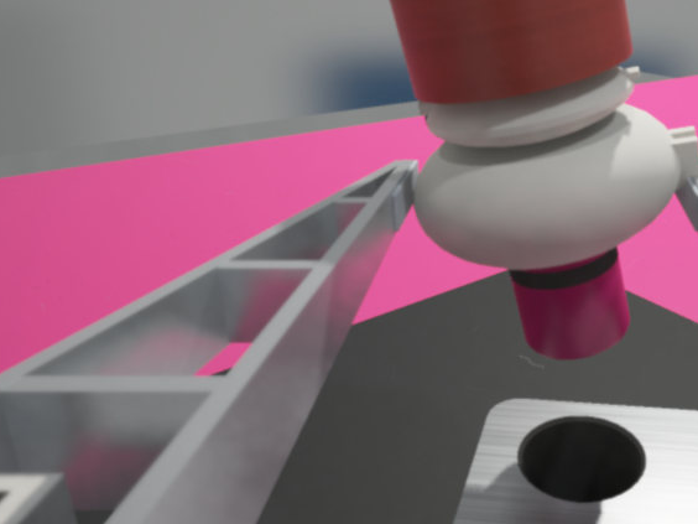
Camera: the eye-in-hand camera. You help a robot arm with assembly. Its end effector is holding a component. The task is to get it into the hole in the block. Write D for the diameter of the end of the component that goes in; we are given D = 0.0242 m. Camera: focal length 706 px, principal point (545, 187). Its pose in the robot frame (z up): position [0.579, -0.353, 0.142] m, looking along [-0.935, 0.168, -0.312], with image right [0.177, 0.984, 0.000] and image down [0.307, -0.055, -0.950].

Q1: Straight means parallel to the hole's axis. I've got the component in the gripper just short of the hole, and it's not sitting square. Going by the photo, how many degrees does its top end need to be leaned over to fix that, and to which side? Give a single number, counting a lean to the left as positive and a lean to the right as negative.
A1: -11°
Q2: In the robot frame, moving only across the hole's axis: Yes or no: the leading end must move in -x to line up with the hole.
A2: no
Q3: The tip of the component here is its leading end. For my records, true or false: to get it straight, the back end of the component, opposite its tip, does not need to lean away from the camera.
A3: False
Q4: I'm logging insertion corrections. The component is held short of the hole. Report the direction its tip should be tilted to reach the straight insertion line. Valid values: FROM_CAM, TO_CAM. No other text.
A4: TO_CAM
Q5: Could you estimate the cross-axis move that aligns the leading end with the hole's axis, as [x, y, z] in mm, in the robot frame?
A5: [7.9, -0.5, 0.0]
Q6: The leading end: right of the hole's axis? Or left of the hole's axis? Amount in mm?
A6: 1 mm left
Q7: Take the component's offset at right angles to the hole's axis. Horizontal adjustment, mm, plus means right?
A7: 1 mm
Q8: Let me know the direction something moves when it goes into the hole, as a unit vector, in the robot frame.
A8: [0.00, 0.00, -1.00]
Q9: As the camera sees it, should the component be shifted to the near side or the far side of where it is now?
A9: the near side
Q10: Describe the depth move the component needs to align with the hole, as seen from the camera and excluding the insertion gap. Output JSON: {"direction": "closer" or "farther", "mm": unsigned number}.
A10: {"direction": "closer", "mm": 8}
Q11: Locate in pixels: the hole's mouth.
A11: (581, 455)
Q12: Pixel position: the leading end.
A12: (577, 329)
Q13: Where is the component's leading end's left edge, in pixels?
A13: (528, 336)
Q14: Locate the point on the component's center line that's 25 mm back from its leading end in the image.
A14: (557, 230)
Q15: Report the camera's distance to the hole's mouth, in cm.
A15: 17.3 cm
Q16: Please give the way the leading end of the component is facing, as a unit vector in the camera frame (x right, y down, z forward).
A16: [0.19, 0.92, 0.34]
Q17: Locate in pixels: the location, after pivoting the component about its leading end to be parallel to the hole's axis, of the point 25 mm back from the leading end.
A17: (579, 227)
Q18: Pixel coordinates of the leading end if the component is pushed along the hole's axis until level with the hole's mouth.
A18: (576, 433)
